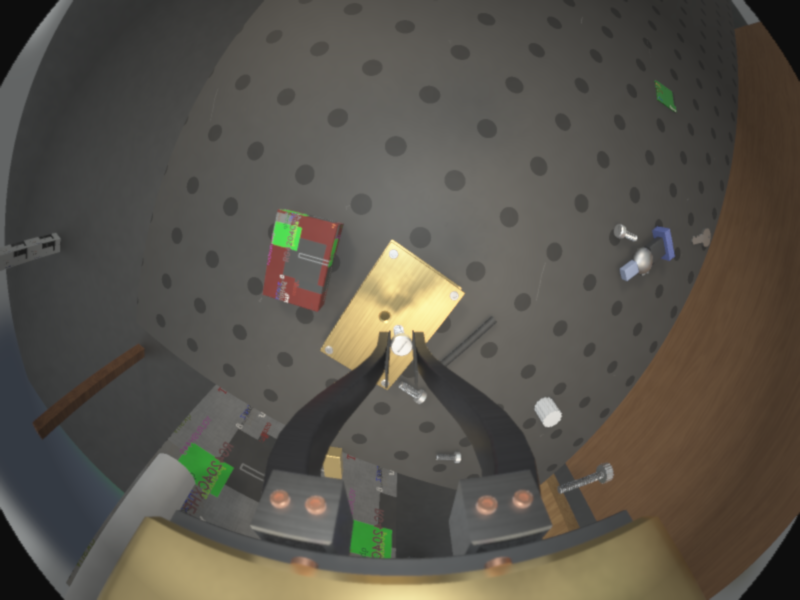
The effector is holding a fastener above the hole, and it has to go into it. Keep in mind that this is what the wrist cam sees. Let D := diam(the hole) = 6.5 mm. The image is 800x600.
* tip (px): [398, 329]
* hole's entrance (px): [385, 316]
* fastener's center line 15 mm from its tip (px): [400, 340]
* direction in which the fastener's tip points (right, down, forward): [-0.10, -0.29, 0.95]
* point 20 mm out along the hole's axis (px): [383, 328]
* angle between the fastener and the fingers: 6°
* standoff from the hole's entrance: 22.1 mm
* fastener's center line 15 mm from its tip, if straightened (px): [397, 340]
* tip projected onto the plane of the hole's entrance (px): [398, 315]

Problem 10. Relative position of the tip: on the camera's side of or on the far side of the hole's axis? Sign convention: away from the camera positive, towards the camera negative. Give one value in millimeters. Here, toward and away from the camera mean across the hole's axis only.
-1.6

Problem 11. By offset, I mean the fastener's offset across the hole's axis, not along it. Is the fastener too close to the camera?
Yes.

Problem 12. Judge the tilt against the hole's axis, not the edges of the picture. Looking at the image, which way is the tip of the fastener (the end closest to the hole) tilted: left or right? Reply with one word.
left

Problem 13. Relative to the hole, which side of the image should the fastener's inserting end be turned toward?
Right

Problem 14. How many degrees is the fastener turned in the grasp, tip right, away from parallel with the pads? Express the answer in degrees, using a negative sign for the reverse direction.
-6

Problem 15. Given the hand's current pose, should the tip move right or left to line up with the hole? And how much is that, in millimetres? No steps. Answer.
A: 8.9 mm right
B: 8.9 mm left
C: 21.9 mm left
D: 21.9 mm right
B

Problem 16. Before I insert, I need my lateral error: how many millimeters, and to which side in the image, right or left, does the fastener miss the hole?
8.9 mm, right
